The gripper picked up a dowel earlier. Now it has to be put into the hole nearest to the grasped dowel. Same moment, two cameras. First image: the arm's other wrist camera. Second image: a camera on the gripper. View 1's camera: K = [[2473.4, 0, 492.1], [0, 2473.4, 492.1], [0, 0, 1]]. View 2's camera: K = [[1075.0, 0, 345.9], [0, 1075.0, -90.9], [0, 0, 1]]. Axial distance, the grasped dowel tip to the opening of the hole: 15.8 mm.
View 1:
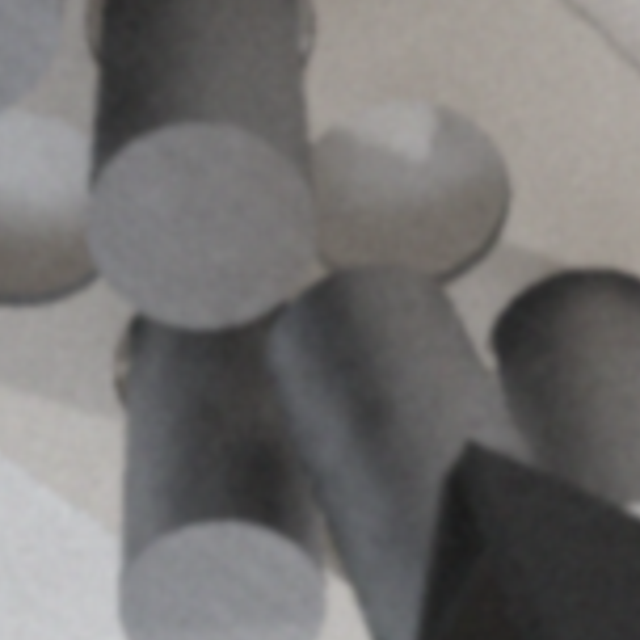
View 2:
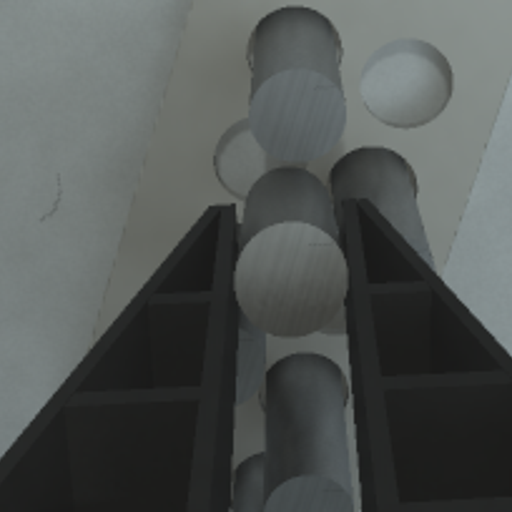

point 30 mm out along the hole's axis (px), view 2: (257, 242)
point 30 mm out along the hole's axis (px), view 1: (435, 414)
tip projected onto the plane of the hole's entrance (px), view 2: (287, 170)
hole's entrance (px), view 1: (402, 200)
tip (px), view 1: (363, 346)
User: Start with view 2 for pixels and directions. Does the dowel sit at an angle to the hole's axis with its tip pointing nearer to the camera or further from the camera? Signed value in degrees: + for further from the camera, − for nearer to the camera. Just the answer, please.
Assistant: 13.2
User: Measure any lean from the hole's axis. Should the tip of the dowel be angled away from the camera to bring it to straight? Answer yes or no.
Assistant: no
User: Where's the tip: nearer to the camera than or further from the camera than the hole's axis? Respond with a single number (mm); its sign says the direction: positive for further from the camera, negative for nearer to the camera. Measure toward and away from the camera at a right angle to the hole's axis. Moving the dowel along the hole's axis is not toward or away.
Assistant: 2
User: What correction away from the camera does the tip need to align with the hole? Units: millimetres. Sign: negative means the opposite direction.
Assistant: -2
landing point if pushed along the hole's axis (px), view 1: (351, 238)
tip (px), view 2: (288, 210)
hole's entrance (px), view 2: (260, 160)
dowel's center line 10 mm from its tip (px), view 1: (402, 433)
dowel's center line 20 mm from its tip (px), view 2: (289, 241)
